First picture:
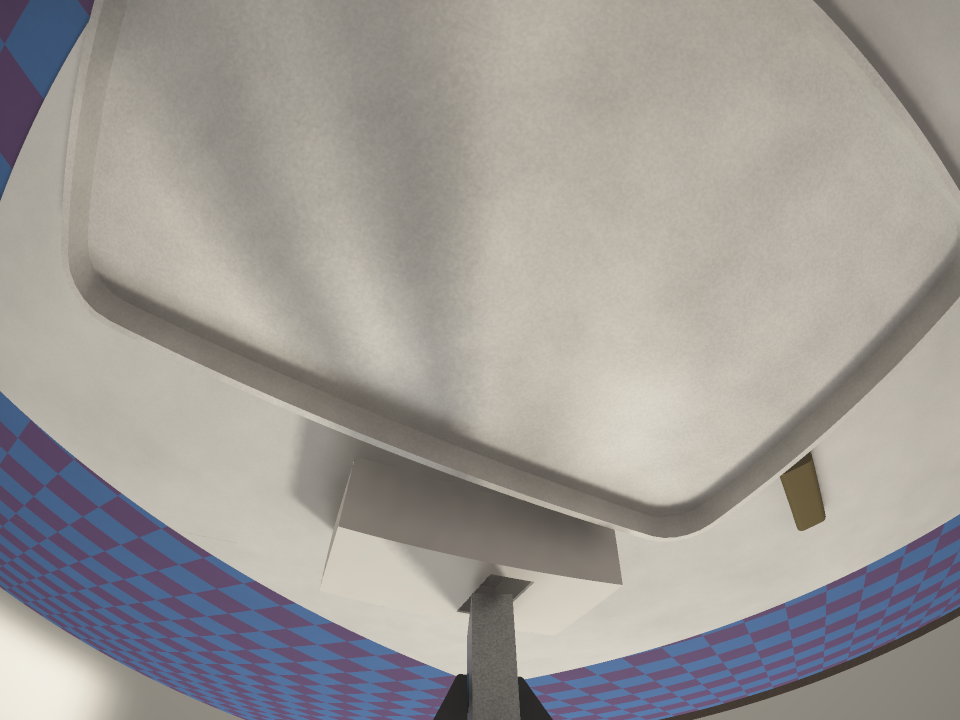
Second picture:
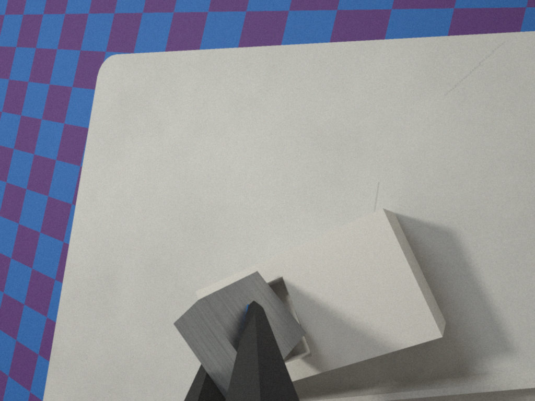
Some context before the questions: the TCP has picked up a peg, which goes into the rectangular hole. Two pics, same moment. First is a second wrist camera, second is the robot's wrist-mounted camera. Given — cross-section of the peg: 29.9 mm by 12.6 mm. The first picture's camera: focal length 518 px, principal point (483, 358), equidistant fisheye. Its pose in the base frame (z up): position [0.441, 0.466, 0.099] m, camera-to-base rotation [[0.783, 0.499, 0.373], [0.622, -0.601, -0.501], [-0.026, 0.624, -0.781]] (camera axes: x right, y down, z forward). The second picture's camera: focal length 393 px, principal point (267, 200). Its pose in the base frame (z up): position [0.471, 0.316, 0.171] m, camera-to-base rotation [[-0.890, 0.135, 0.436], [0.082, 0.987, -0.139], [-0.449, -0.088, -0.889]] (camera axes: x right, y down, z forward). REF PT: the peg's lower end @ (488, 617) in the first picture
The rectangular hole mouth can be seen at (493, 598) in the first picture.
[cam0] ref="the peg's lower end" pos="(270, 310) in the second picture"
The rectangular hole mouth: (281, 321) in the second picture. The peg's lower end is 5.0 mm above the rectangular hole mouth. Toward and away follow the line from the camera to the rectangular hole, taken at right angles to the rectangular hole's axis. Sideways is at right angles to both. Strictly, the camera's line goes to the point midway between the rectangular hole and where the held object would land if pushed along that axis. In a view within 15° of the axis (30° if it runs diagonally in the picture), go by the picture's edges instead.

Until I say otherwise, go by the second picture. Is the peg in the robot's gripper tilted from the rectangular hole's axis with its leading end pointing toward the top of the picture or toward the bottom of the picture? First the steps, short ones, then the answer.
Leading end at (270, 310)
30 mm back along its center line: (234, 338)
If it were straight, that would be at (229, 325)
The difference has a component of 13.5 px toward the bottom of the picture
At about 3.21 px/mm, that's 13.5 / 3.21 = 4.2 mm
Its tail end leans asin(4.2 / 30) = 8° that way, so its leading end points toward the top of the picture
So: up
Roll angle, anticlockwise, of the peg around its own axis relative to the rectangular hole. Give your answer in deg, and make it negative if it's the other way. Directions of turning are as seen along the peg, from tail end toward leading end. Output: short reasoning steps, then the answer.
Across its leading end, its midline runs from (247, 280) to (294, 342)
Matched to the rectangular hole, that would run from (255, 275) to (285, 347)
So it's rolled about 17° anticlockwise
So: 17
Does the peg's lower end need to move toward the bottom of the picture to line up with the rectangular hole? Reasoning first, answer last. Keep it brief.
Leading end at (270, 310), rectangular hole at (281, 321)
Gap along the axis ≈ 5.0 mm
Pushed straight in, it lands at (275, 308)
Its miss has a component of 13.5 px toward the top of the picture
Scale that way ≈ 2.58 px/mm
Offset = 13.5 / 2.58 = 5.2 mm
So: yes
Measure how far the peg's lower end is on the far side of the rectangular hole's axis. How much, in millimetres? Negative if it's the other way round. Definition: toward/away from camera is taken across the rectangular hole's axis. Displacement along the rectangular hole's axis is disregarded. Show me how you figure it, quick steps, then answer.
The second picture: leading end at (270, 310), rectangular hole at (281, 321)
The first picture: leading end at (488, 617), rectangular hole at (493, 598)
Let g be the gap along the axis, d the offset away from the second picture's camera, and s the offset downward in the second picture
s ≈ -5.2 mm
In the second picture it looks 2.5 mm out along the axis: 0.45 g + 0.89 d + 0.03 s = 2.5
In the first picture it looks 6.6 mm out along the axis: 0.91 g + 0.15 d - 0.39 s = 6.6
Solving: g = 4.9 mm, d = 0.5 mm
So: 0.5
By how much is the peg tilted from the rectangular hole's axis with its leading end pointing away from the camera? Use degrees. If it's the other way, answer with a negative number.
0
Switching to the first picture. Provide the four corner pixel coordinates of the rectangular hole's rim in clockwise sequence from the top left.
(491, 574), (532, 582), (494, 617), (457, 611)
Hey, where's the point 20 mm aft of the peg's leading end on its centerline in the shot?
(489, 670)
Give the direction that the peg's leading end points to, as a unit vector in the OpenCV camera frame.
[-0.02, -0.51, 0.86]
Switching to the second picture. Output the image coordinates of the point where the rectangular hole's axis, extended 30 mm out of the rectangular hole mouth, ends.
(243, 337)
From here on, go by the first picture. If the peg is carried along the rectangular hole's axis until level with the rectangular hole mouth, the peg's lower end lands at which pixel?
(488, 604)
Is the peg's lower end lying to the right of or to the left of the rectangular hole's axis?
left
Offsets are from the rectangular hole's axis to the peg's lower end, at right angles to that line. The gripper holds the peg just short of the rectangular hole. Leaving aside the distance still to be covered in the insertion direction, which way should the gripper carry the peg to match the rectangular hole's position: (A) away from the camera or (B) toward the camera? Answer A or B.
B
